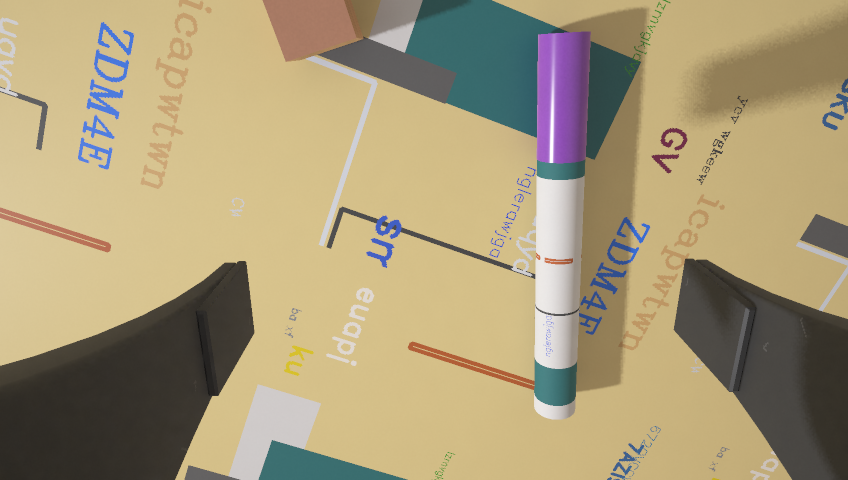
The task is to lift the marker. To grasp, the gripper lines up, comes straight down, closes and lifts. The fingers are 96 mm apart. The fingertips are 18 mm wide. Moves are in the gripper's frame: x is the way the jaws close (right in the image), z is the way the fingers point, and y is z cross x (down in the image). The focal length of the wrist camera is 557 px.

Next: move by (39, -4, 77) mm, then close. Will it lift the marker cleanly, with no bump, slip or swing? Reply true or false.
true
